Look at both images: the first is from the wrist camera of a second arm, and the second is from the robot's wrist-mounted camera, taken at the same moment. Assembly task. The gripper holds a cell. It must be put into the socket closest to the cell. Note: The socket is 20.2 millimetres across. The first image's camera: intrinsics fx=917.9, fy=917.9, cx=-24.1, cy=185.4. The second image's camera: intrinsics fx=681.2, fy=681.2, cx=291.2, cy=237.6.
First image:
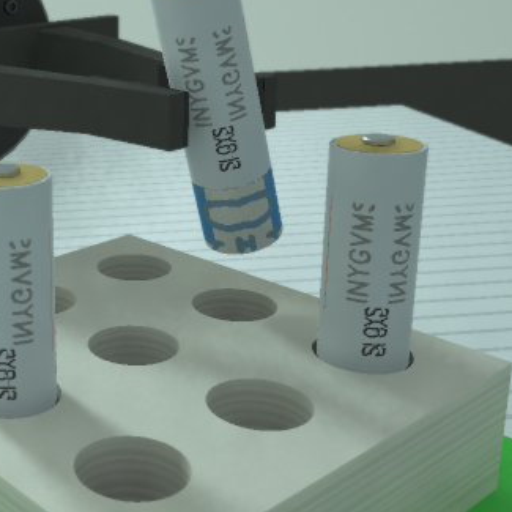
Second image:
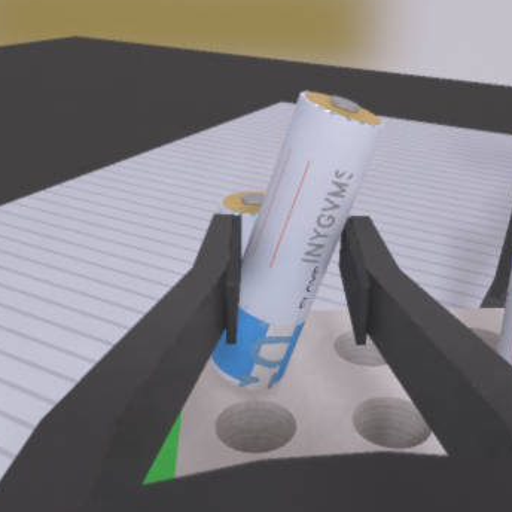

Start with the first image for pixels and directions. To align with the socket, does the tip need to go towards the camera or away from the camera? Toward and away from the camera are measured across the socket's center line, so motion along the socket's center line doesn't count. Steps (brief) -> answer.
The first image: tip at [243, 234], socket at [234, 304]
The second image: tip at [245, 366], socket at [255, 425]
Let g be the gap along the axis, d the offset away from the first image's camera, and s the offset to the right in the first image
s ≈ 1.6 mm
In the first image it looks 16.8 mm out along the axis: 0.92 g + 0.39 d = 16.8
In the second image it looks -2.6 mm across the axis (right is positive): -0.76 d - 0.65 s = -2.6
Solving: g = 17.4 mm, d = 2.1 mm
Final answer: Towards
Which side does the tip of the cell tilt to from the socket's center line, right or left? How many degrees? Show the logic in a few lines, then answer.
Tip at [243, 234]
50 mm back along its center line: [203, 41]
If it were straight, that would be at [251, 24]
The difference has a component of 45.7 px left
At about 4.68 px/mm, that's 45.7 / 4.68 = 9.8 mm
Its top leans asin(9.8 / 50) = 11° that way, so its tip points right
Final answer: 11 deg right
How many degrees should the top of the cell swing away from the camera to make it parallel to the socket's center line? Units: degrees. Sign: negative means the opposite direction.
14
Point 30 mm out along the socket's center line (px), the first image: [238, 186]
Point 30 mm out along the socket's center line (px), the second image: [256, 319]
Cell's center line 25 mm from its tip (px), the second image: [279, 276]
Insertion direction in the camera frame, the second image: [-0.03, 0.92, 0.40]
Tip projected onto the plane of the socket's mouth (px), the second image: [245, 425]
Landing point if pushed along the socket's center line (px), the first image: [240, 301]
